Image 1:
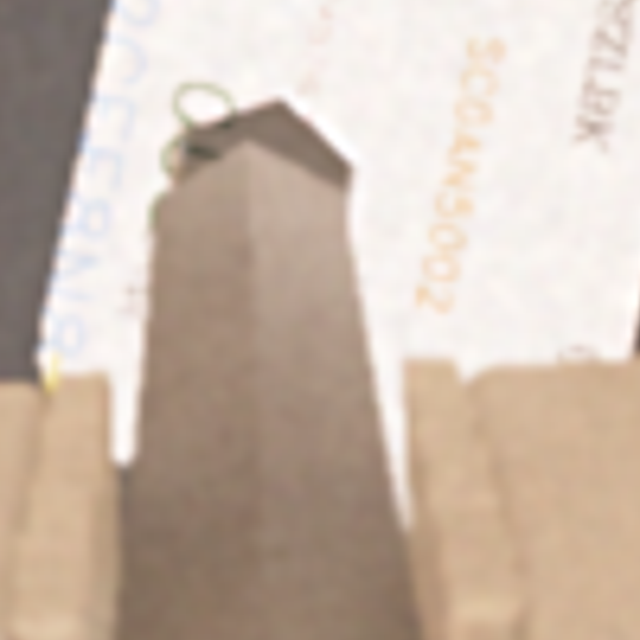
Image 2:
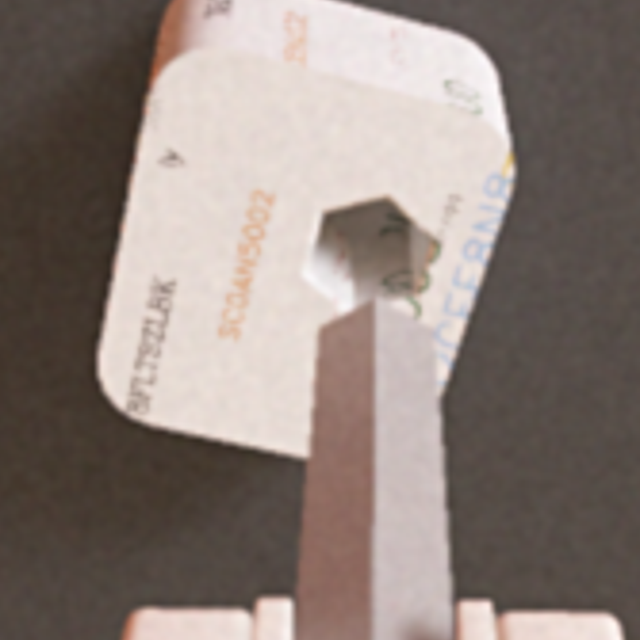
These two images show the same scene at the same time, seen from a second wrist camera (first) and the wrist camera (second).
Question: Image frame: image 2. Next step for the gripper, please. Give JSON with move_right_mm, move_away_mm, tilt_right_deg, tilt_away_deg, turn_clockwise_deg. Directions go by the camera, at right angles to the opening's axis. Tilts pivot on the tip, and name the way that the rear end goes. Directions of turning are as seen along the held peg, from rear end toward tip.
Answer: {"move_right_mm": -0.1, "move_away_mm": 0.2, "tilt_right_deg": 1, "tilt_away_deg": 6, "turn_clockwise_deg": 15}

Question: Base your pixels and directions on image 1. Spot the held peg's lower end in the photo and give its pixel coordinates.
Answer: [251, 251]

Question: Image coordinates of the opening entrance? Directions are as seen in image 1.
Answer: [261, 200]

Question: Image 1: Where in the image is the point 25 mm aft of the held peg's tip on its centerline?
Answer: [256, 371]

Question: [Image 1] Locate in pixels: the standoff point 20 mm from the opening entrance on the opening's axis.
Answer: [254, 241]

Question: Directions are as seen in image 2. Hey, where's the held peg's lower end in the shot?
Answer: [375, 359]

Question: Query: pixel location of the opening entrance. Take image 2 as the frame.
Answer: [369, 257]

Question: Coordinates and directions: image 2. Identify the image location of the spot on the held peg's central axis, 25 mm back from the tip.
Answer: [375, 473]

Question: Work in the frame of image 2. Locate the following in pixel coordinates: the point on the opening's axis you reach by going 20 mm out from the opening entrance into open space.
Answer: [373, 347]

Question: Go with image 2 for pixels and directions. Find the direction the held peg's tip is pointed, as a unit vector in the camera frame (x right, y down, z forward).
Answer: [-0.02, -0.57, 0.82]

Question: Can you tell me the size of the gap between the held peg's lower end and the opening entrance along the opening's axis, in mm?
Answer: 22.8 mm

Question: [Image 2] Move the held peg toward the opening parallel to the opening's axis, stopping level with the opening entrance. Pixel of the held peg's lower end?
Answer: [370, 255]

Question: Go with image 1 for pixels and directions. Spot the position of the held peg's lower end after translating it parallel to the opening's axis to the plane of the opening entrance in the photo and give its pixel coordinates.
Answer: [259, 203]
